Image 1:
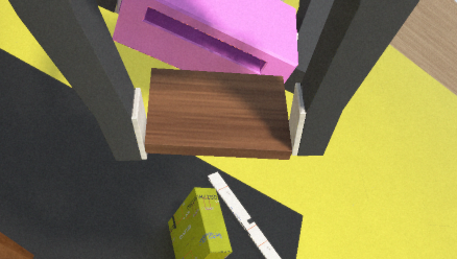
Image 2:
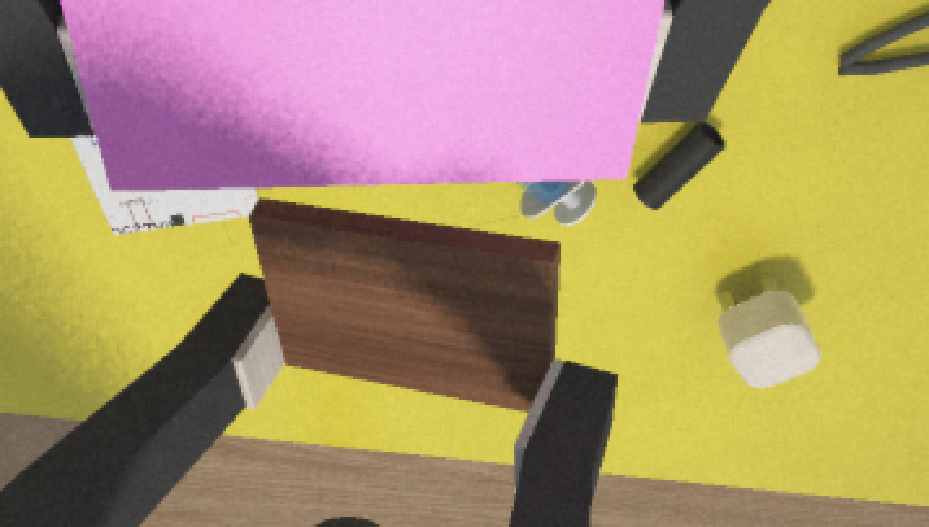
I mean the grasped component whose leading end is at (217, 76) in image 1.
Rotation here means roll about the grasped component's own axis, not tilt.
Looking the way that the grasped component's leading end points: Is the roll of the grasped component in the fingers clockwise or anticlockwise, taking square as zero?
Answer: clockwise
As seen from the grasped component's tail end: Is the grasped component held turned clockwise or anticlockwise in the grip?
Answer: clockwise
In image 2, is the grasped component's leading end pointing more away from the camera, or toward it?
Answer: toward
